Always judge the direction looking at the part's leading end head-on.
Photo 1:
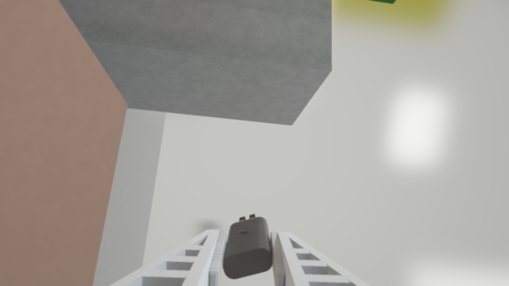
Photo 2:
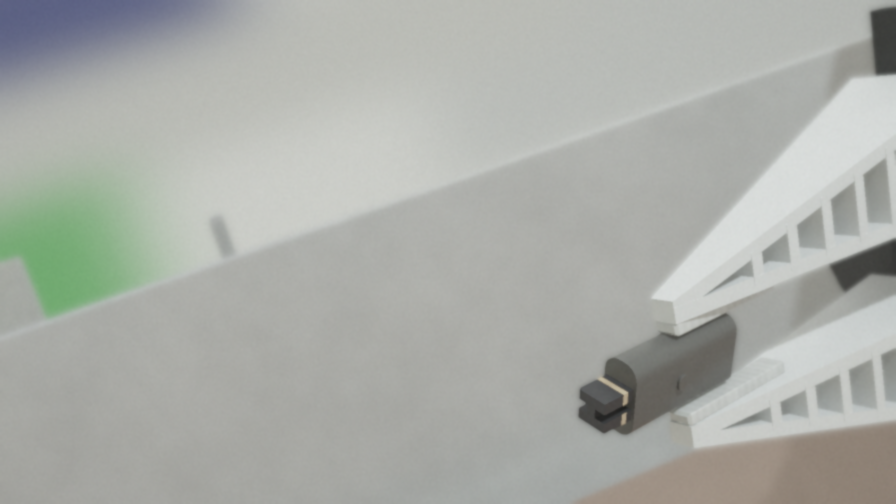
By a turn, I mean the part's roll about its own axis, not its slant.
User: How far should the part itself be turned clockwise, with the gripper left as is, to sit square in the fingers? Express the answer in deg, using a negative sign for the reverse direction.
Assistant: -17
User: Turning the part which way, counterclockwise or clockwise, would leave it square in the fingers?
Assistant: Counterclockwise
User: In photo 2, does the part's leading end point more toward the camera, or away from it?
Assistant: Toward
